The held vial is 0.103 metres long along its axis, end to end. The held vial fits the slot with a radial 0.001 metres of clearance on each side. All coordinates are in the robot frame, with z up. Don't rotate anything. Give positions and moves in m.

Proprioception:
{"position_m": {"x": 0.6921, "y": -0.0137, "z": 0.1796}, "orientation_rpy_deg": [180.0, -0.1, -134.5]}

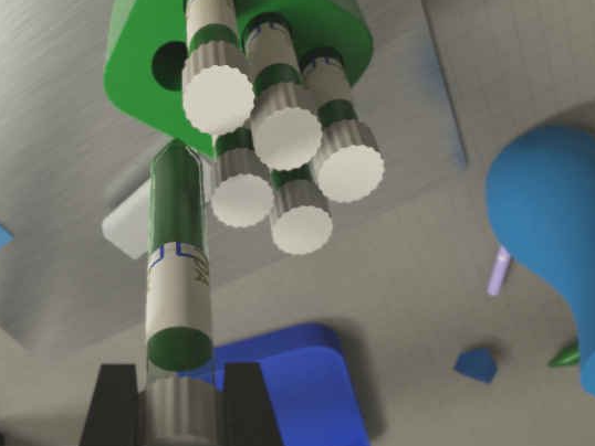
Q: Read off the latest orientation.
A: [180.0, -0.1, -134.5]
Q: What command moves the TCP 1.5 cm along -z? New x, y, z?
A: {"x": 0.6921, "y": -0.0137, "z": 0.1646}
